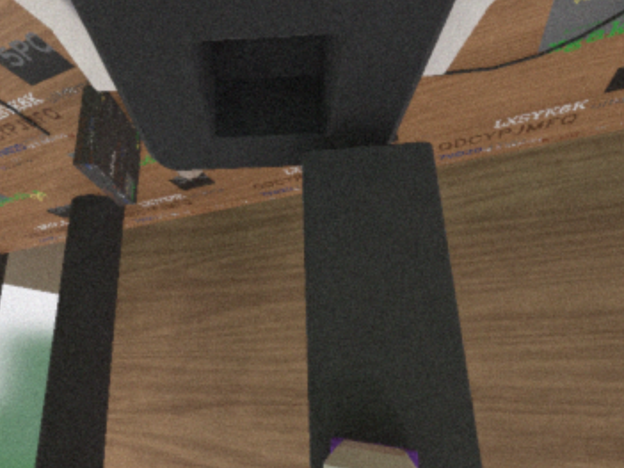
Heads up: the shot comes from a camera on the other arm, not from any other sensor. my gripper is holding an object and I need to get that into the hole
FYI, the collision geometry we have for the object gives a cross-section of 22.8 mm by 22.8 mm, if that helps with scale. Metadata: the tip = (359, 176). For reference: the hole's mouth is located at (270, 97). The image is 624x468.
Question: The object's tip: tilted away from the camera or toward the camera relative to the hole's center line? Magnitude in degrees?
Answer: 2 degrees toward
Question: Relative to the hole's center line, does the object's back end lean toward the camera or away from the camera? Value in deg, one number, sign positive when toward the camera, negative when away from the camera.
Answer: -2
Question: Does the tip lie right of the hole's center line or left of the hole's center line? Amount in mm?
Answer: 15.3 mm right
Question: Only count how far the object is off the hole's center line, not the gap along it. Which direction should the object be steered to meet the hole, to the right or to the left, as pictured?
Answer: It should be steered to the left.
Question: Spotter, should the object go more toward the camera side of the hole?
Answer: Yes
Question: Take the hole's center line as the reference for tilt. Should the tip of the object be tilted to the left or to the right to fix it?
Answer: The tip should be tilted to the left.
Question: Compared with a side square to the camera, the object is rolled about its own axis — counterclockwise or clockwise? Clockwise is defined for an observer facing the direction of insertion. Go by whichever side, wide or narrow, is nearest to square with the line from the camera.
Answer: Clockwise
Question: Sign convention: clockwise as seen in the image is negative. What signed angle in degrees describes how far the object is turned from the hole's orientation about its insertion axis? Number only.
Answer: 6
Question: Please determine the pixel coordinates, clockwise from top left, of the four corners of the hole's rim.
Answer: (193, 44), (347, 36), (327, 135), (215, 140)
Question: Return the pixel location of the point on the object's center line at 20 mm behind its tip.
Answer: (367, 270)
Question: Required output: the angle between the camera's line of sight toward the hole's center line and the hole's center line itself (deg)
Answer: 47
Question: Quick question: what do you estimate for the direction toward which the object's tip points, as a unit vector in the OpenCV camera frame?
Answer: [0.02, -0.95, 0.32]
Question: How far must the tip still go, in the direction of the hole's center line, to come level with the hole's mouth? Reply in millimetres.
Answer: 7.7 mm
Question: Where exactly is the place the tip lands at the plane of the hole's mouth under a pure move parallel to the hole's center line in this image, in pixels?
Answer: (355, 144)
